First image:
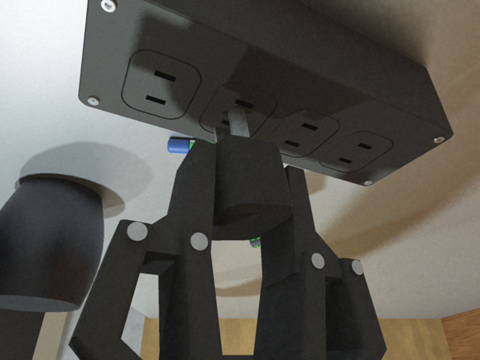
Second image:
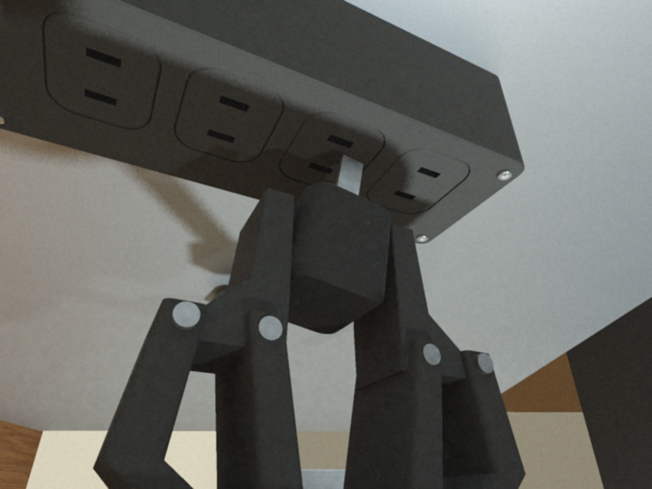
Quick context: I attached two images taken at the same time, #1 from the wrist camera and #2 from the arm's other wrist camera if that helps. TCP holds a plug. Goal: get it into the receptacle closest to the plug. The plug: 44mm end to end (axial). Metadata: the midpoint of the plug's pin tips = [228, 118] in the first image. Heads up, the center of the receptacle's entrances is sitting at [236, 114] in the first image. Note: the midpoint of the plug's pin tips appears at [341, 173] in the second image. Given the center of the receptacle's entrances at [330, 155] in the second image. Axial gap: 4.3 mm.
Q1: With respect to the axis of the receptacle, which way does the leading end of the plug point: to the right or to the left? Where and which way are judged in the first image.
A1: left
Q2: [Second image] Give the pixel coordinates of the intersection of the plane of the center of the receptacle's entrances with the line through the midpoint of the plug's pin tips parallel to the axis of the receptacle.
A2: [341, 161]
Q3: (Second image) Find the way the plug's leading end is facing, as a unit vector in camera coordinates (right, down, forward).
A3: [0.15, -0.81, 0.56]
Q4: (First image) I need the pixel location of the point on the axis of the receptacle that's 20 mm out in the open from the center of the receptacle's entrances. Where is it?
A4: [236, 156]
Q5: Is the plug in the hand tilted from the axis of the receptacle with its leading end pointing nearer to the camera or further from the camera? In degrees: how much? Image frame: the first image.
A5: 4.0° nearer
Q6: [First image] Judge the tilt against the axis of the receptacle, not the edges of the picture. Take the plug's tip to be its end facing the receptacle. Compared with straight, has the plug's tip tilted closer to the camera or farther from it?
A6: Closer to the camera.
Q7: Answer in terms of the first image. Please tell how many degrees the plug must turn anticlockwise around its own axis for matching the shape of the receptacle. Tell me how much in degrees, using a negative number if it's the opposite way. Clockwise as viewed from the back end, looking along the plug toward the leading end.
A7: 0.0
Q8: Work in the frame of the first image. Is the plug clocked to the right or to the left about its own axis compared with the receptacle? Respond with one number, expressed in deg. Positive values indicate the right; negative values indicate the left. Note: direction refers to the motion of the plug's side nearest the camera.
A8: 0.0
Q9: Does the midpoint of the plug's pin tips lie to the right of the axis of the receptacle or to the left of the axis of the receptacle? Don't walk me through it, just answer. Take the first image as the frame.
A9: left
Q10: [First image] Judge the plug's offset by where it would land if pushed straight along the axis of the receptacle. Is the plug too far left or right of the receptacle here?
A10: left
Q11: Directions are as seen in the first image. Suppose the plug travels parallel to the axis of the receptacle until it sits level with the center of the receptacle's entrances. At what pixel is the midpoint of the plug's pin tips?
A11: [228, 109]
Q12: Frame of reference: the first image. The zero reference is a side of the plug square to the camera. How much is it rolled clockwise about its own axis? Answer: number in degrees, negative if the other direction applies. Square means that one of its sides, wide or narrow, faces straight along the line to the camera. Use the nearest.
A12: 30.7
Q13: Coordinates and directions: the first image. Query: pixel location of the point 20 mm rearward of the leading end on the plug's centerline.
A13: [236, 164]
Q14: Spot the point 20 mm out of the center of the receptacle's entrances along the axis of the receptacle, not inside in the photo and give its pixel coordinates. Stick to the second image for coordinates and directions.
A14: [330, 212]
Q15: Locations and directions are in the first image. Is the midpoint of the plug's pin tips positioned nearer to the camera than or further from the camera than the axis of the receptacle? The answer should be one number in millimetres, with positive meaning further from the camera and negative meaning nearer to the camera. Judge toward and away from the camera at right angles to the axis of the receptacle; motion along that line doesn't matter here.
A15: -2.6
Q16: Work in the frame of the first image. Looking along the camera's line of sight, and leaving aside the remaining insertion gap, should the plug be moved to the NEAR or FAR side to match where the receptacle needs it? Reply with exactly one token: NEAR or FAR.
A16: FAR
